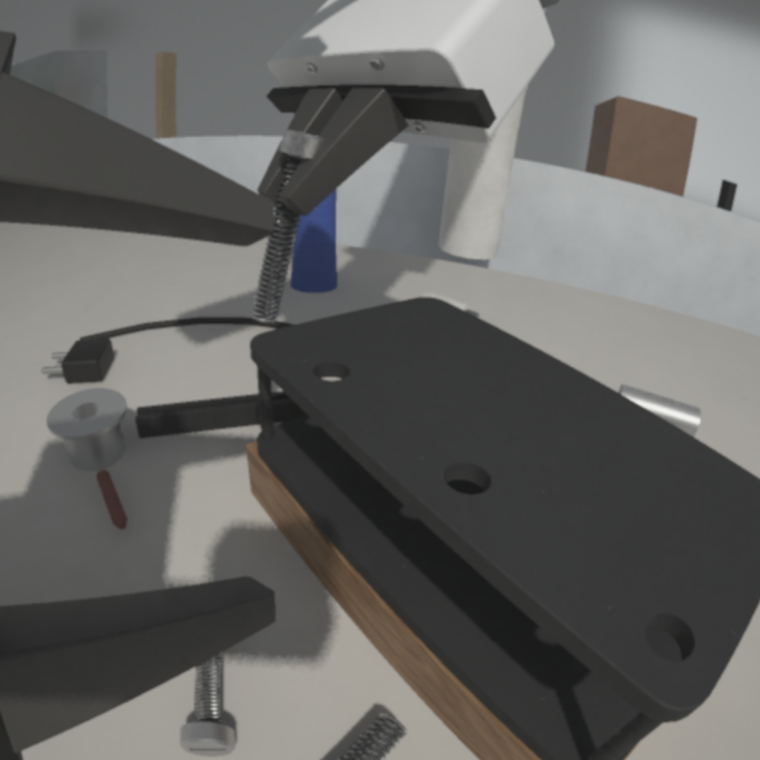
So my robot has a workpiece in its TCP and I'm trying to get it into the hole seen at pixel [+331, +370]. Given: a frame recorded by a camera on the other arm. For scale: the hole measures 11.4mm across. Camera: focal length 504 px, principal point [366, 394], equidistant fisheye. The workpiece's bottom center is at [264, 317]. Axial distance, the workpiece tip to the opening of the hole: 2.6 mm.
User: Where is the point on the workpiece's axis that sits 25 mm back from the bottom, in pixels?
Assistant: [278, 251]
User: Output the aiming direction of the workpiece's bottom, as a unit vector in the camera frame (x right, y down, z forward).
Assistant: [-0.27, 0.84, 0.46]
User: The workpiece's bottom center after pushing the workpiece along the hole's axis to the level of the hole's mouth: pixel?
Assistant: [264, 323]
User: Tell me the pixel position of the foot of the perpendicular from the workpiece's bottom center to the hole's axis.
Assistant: [331, 363]
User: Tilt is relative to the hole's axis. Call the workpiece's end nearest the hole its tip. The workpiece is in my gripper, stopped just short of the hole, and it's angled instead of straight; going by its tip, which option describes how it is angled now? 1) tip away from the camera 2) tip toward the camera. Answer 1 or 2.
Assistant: 2
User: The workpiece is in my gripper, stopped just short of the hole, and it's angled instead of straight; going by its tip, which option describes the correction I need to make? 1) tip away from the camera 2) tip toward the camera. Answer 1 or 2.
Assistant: 1
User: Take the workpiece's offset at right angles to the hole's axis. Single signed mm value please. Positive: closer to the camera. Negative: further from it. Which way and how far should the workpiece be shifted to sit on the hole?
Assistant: 35.3
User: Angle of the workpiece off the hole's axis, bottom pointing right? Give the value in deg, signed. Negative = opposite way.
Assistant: -12.7
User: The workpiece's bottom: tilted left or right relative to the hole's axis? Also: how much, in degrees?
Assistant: 12.7 deg left
